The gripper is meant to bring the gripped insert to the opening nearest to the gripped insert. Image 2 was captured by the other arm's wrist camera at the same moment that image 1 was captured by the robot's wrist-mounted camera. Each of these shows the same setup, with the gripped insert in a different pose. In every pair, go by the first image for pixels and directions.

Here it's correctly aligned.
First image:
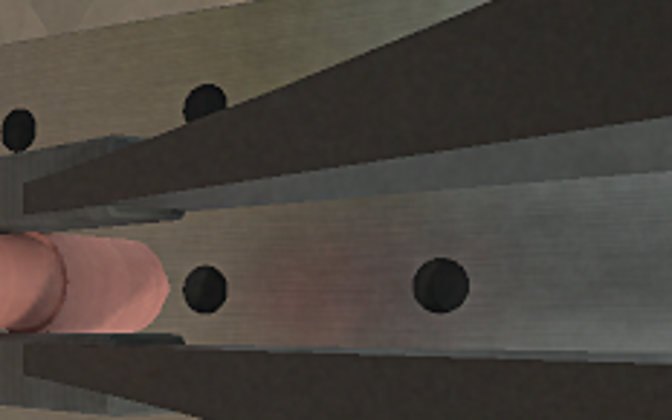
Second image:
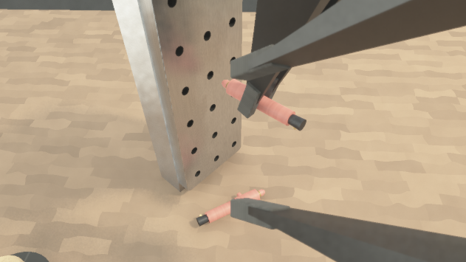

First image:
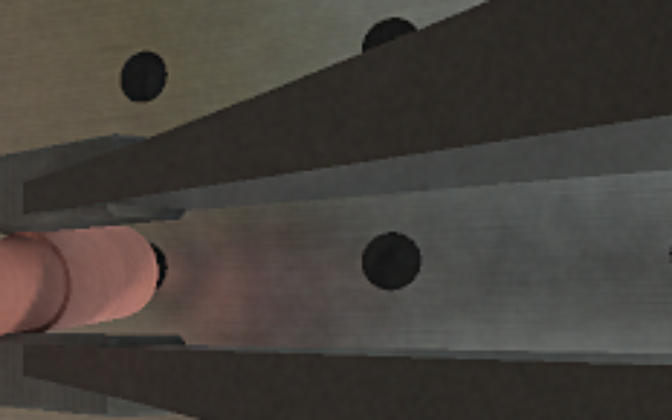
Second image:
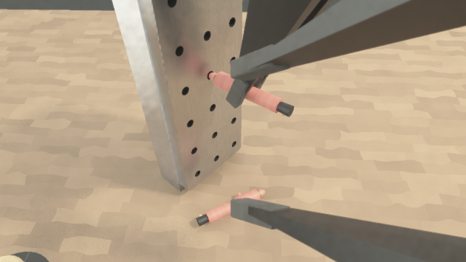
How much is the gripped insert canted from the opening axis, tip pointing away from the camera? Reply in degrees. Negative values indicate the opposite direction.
0

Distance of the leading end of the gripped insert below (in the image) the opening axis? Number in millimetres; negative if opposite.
0.0

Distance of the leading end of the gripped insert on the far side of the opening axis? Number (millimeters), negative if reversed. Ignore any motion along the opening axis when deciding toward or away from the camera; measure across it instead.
-0.1

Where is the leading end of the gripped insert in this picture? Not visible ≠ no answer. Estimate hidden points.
(143, 267)

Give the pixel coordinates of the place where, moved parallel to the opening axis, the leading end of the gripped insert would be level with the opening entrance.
(144, 267)
